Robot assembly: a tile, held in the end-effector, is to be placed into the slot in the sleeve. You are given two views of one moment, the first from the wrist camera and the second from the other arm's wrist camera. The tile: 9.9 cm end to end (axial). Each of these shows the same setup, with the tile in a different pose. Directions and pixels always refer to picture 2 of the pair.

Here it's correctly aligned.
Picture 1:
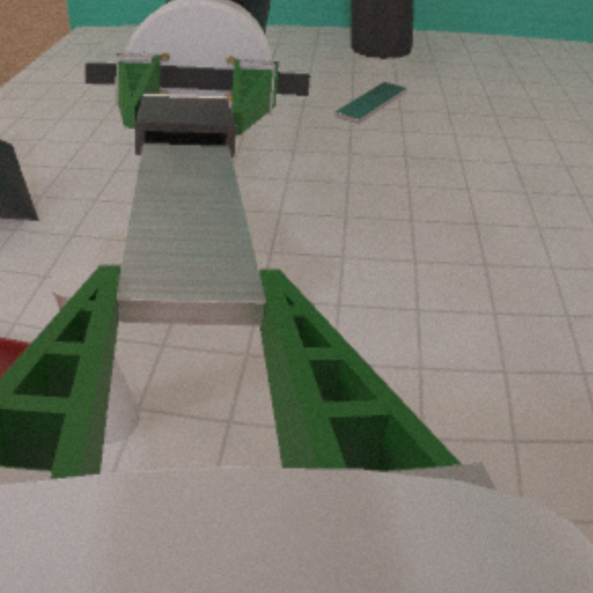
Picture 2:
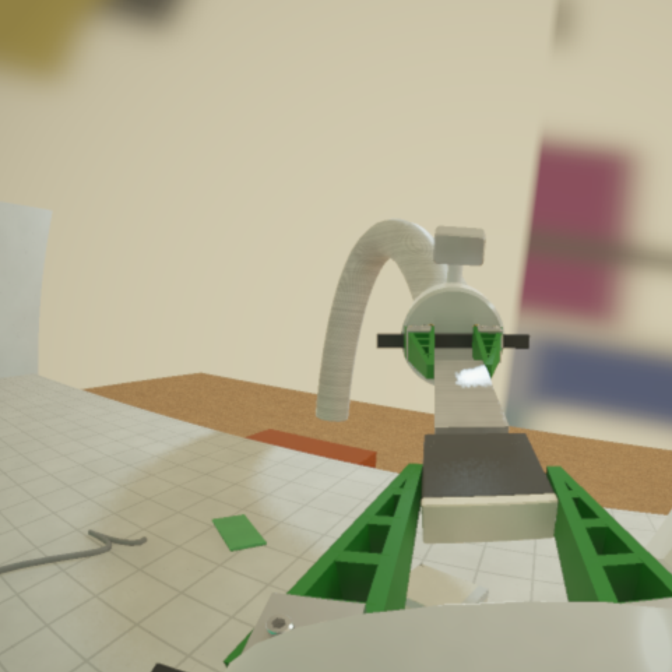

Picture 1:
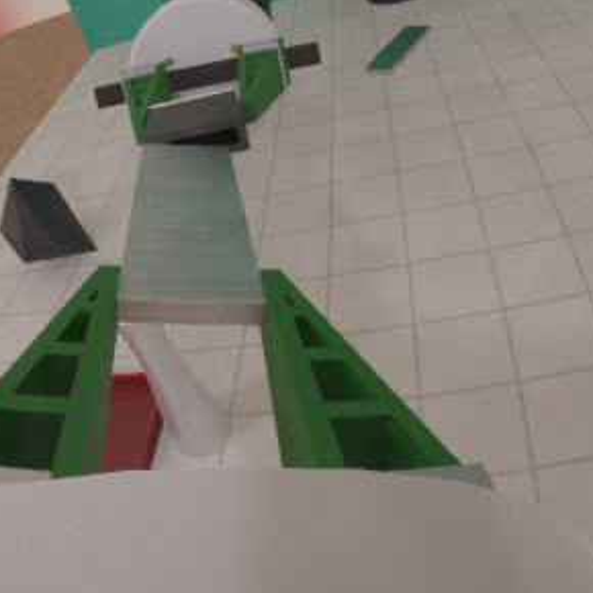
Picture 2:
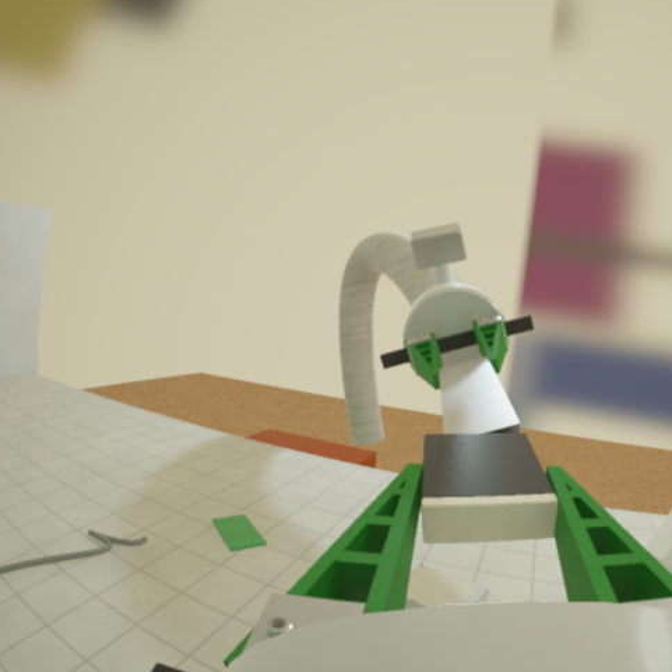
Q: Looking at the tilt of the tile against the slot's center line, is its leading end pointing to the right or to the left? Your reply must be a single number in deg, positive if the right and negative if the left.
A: +1
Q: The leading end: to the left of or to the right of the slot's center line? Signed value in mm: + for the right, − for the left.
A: +3.8
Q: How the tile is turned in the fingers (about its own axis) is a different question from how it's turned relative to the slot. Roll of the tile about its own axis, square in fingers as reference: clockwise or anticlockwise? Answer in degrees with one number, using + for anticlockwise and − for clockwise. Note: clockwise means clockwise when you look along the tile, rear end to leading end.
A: 0

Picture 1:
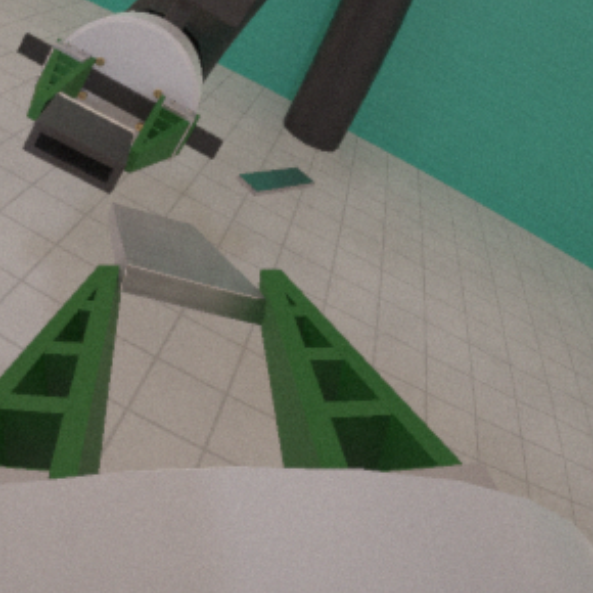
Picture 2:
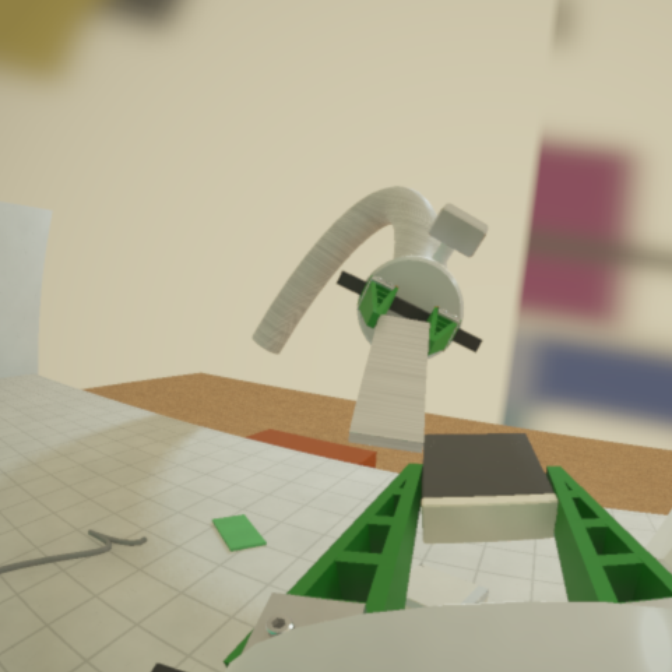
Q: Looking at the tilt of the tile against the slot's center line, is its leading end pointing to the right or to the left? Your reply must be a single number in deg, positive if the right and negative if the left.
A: 0
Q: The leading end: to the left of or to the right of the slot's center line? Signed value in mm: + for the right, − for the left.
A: -32.7
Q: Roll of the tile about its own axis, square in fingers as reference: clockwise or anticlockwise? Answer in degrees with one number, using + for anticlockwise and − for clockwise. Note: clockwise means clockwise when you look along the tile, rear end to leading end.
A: -15
